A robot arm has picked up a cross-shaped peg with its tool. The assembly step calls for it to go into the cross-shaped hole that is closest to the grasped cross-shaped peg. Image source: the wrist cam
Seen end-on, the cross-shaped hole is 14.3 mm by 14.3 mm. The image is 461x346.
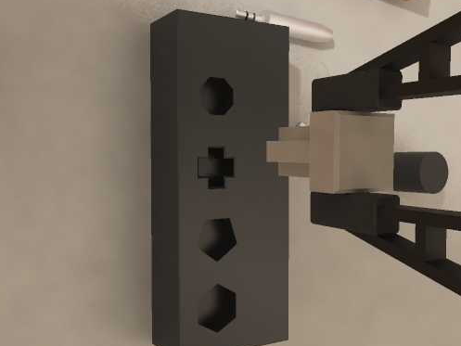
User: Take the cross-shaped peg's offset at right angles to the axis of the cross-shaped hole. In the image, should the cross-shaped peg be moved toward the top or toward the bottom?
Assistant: Bottom

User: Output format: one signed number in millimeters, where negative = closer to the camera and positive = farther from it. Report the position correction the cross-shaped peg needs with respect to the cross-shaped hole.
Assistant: 2.3

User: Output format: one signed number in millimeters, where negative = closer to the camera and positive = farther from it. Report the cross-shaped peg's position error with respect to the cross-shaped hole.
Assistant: -2.3
